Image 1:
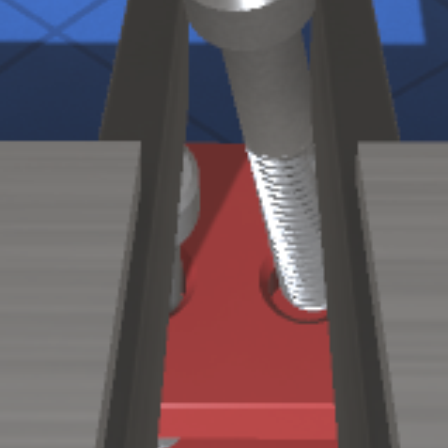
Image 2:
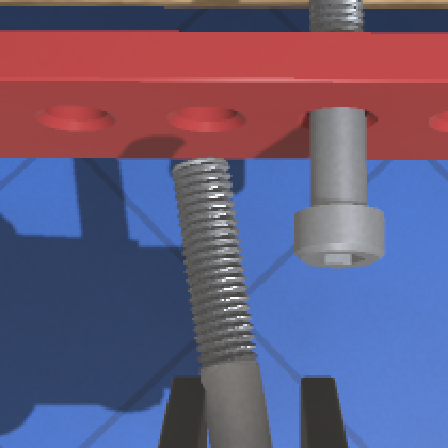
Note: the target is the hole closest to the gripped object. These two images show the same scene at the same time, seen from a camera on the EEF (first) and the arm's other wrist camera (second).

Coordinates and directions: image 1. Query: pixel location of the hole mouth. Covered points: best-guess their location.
[306, 279]

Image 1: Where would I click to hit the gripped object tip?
[315, 279]

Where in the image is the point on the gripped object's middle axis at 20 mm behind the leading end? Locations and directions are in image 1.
[290, 168]

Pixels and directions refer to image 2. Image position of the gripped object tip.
[199, 166]

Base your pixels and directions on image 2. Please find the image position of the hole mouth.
[206, 119]

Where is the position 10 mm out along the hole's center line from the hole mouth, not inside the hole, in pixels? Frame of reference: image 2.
[205, 188]

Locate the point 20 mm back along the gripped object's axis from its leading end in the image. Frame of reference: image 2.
[221, 312]

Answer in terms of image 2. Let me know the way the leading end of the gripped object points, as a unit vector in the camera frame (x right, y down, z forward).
[-0.15, -0.95, 0.26]

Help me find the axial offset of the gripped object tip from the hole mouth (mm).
8.4 mm

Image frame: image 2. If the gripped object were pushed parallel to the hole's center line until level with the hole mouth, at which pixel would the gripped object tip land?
[200, 106]

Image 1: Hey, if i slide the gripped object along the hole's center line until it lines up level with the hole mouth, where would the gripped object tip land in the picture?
[313, 322]

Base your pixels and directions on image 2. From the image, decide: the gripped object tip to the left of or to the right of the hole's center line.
left

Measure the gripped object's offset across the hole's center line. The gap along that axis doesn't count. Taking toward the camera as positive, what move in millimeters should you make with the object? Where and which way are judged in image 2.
-5.3 mm

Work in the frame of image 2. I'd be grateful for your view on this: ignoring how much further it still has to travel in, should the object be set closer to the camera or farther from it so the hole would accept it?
farther

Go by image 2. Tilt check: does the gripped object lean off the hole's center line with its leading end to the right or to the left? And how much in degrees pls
left, 9.1°

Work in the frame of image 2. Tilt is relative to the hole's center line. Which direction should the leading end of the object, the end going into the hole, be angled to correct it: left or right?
right
